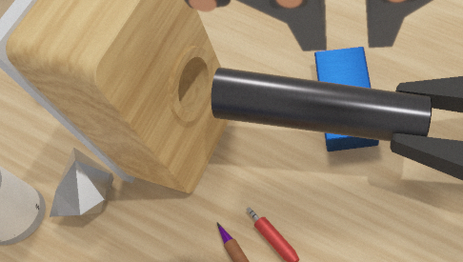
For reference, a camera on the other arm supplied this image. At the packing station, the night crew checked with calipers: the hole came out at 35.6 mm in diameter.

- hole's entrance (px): (194, 85)
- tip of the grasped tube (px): (218, 92)
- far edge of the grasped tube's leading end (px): (224, 95)
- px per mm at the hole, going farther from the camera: 0.8
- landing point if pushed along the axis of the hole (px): (196, 86)
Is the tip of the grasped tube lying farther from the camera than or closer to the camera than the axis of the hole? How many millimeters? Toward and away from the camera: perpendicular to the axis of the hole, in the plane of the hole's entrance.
2.9 mm farther
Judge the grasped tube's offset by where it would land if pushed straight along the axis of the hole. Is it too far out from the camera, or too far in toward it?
Too far out from the camera, 2.9 mm.
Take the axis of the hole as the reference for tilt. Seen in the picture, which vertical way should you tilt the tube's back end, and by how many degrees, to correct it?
Down, 8°
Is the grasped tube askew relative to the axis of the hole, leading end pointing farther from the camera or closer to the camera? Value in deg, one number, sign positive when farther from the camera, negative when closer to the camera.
-12
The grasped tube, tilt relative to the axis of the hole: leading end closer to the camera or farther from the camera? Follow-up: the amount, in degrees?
12° closer
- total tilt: 14°
